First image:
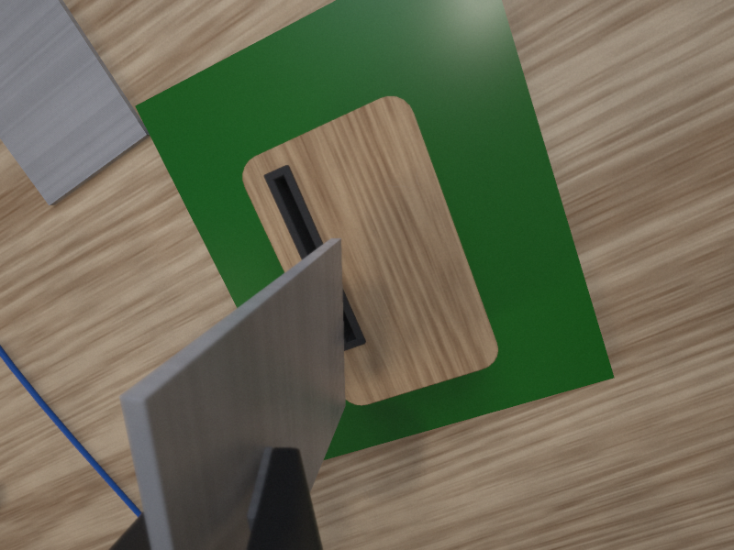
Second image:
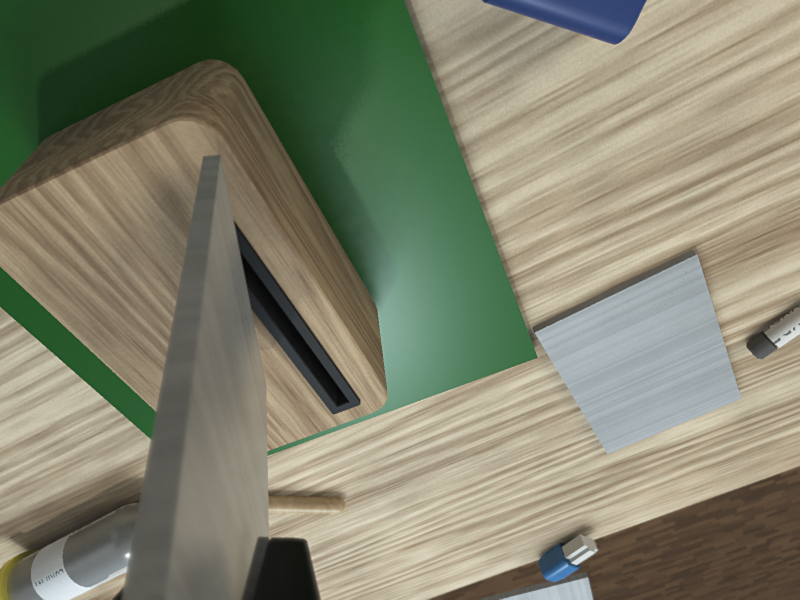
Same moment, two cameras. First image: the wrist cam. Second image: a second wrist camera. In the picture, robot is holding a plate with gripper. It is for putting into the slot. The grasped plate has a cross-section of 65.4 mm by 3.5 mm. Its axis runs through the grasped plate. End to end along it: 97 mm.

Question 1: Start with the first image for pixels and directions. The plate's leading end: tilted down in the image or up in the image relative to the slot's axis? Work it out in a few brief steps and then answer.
Leading end at [339, 327]
50 mm back along its center line: [288, 407]
If it were straight, that would be at [305, 404]
The difference has a component of 4.8 px down in the image
At about 3.56 px/mm, that's 4.8 / 3.56 = 1.3 mm
Its rear end leans asin(1.3 / 50) = 1° that way, so its leading end points up in the image
Answer: up

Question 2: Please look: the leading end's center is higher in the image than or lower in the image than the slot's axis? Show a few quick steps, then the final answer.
Leading end at [339, 327], slot at [316, 263]
Gap along the axis ≈ 7.4 mm
Pushed straight in, it lands at [342, 319]
Its miss has a component of 55.8 px down in the image
Scale that way ≈ 2.56 px/mm
Offset = 55.8 / 2.56 = 21.8 mm
Answer: lower

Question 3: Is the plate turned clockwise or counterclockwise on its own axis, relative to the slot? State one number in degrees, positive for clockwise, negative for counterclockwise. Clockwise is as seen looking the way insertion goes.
22

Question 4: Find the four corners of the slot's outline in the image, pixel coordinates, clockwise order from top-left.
[273, 179], [283, 175], [356, 339], [347, 342]

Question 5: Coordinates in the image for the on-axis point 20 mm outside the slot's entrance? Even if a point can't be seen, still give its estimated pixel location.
[303, 277]

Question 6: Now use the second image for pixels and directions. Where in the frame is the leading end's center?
[239, 285]

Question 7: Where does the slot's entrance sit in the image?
[289, 331]

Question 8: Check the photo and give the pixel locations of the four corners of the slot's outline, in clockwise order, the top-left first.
[214, 242], [228, 236], [348, 402], [337, 406]

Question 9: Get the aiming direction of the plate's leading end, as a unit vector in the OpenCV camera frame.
[-0.19, -0.58, 0.79]

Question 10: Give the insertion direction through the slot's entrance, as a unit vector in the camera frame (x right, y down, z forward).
[-0.11, -0.61, 0.78]

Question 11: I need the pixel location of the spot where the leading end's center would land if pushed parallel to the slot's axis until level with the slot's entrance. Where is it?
[242, 268]
